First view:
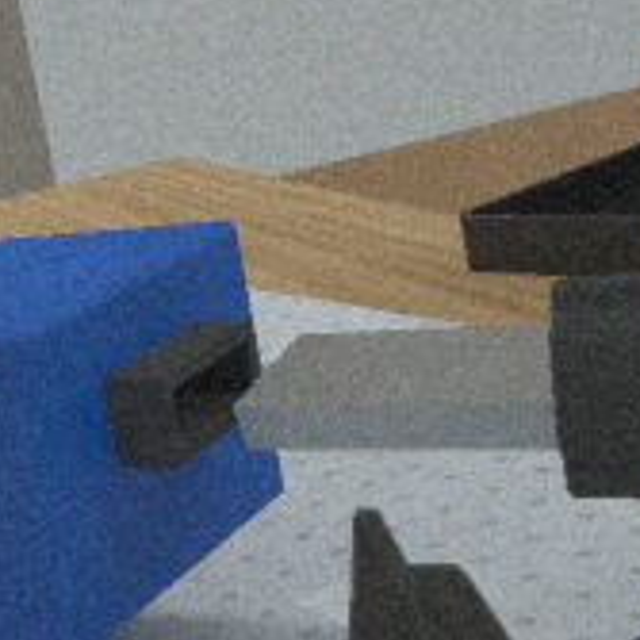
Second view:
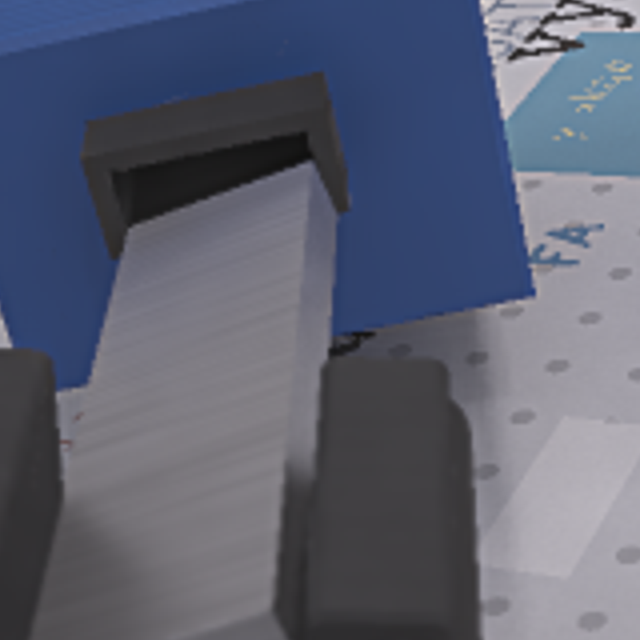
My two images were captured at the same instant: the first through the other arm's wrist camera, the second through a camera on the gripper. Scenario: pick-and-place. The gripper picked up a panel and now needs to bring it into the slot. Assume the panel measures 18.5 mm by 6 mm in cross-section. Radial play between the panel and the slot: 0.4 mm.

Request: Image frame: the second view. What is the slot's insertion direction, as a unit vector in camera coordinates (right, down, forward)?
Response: [-0.07, -0.53, 0.85]
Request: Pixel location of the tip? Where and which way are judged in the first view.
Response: [273, 390]
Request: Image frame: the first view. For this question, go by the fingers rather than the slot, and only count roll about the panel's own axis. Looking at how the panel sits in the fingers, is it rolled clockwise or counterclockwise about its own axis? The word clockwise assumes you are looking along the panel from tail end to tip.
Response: Counterclockwise
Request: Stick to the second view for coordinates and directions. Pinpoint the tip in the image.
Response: [232, 220]
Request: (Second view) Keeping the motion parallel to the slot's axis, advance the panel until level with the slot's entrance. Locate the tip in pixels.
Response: [234, 186]
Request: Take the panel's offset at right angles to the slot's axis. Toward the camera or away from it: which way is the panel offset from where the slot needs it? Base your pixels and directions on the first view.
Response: Away
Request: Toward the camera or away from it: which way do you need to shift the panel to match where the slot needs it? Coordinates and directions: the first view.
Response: Toward
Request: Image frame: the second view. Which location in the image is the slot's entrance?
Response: [215, 184]
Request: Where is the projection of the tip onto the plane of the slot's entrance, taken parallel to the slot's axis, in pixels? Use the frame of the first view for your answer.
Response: [223, 391]
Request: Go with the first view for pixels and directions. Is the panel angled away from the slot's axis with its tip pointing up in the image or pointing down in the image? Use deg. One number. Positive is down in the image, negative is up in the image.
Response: 0.3
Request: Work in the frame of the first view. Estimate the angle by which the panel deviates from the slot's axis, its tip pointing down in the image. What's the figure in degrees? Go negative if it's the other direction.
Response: 0.3
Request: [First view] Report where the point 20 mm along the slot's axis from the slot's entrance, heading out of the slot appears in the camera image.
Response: [364, 388]
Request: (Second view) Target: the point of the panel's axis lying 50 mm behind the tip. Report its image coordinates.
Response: [181, 540]
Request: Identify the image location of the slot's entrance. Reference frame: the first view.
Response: [216, 391]
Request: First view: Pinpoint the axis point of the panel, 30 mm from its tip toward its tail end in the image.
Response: [505, 385]
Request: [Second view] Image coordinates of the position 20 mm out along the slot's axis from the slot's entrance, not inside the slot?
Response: [209, 287]
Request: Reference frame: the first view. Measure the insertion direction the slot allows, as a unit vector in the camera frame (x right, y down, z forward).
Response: [-0.80, 0.06, 0.59]
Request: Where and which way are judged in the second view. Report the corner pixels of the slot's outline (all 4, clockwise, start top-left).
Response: [109, 174], [306, 133], [321, 195], [127, 235]
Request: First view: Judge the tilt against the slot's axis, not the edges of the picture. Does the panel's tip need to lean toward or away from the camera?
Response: It needs to lean toward the camera.
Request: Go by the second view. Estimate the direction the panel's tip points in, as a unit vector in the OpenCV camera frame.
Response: [-0.01, -0.52, 0.86]
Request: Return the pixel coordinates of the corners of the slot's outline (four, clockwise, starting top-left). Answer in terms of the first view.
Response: [173, 390], [246, 342], [256, 392], [183, 443]
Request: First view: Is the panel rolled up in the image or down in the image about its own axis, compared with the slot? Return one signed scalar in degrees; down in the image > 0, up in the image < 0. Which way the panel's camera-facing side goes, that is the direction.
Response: 10.3
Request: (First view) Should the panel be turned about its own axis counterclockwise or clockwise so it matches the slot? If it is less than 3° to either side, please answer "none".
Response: Clockwise
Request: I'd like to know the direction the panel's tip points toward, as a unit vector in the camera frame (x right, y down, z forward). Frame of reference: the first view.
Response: [-0.77, 0.07, 0.64]
